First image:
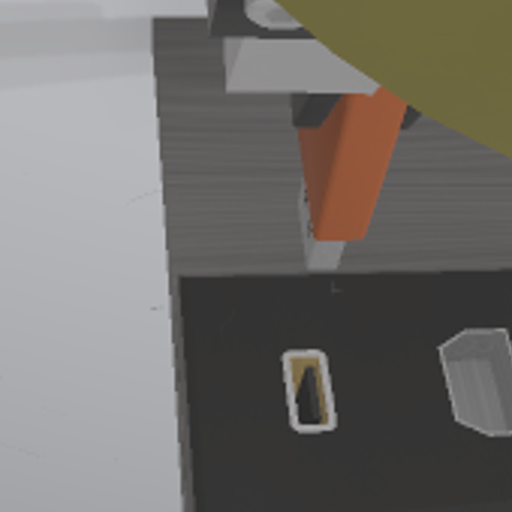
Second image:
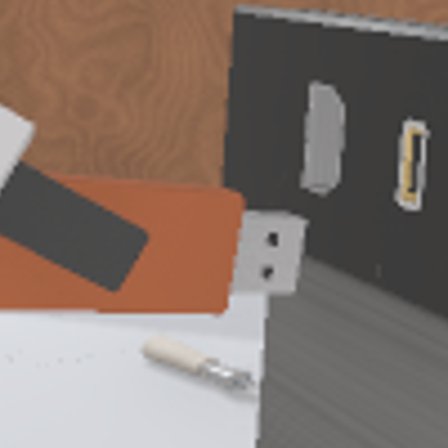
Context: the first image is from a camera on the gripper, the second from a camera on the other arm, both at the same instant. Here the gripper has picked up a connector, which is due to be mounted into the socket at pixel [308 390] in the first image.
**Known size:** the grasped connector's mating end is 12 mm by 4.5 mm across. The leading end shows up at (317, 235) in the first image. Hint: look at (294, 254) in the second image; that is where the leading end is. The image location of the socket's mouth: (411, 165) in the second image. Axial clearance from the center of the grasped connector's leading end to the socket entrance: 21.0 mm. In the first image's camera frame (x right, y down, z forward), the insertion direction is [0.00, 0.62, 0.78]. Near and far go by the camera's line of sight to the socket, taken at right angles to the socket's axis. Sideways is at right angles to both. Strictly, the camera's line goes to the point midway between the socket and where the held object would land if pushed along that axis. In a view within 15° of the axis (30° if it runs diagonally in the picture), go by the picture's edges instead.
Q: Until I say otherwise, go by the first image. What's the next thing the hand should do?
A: Swing the connector's rear end 6 deg away from the camera, pivoting on its leading end. Move the connector 6 mm right and 13 mm towards the camera. Then slide it straight in.
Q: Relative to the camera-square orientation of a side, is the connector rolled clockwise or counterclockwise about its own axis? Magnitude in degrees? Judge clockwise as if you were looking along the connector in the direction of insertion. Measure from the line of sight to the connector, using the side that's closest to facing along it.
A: 19 deg counterclockwise
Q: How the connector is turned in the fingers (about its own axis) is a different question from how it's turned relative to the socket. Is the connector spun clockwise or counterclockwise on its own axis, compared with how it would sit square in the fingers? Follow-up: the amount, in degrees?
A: 0 deg
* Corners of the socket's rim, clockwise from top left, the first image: (289, 357), (318, 356), (329, 424), (298, 425)
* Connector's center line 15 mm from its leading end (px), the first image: (333, 172)
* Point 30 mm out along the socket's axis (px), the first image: (347, 274)
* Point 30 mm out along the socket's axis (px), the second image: (247, 165)
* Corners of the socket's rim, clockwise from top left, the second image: (407, 126), (423, 130), (416, 204), (401, 199)
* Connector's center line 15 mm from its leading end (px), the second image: (208, 249)
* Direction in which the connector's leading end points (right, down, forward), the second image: [0.81, 0.10, 0.58]
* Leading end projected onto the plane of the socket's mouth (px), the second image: (405, 249)
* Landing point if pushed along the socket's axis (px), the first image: (295, 316)
